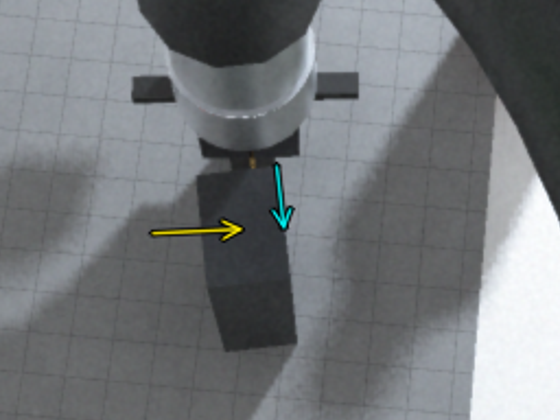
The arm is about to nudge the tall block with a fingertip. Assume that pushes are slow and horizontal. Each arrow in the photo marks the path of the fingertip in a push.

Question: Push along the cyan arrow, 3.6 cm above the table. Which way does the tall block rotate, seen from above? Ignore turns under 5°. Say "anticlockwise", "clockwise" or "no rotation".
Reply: clockwise
